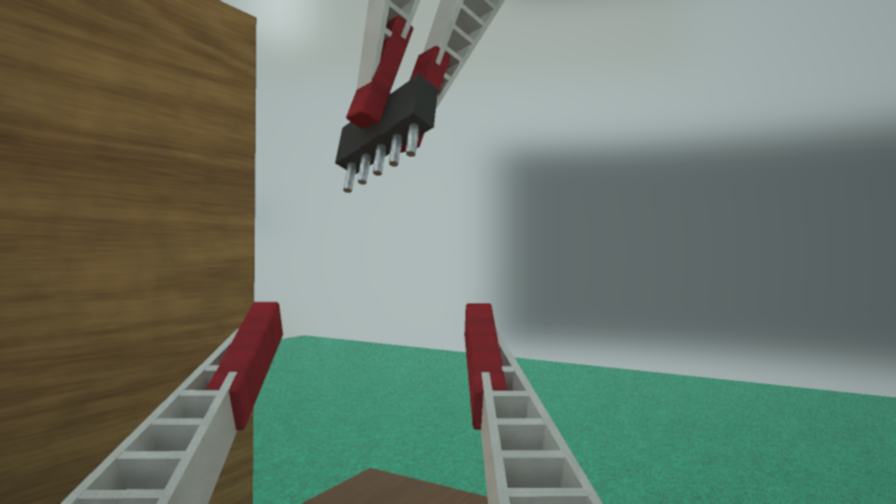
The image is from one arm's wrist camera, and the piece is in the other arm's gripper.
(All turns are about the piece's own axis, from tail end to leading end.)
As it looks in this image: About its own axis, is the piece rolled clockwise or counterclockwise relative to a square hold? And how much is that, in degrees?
clockwise, 5°
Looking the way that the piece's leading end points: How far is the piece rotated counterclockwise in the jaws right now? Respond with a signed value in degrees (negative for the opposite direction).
5
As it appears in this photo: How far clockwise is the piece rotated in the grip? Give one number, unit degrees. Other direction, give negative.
5
